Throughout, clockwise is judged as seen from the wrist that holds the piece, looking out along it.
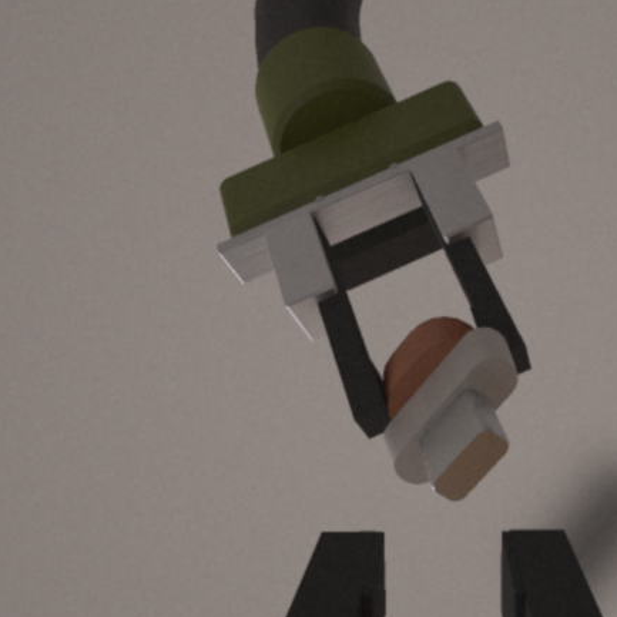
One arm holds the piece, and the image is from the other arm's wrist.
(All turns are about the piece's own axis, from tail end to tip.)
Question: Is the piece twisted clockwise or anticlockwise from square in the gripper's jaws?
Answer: clockwise
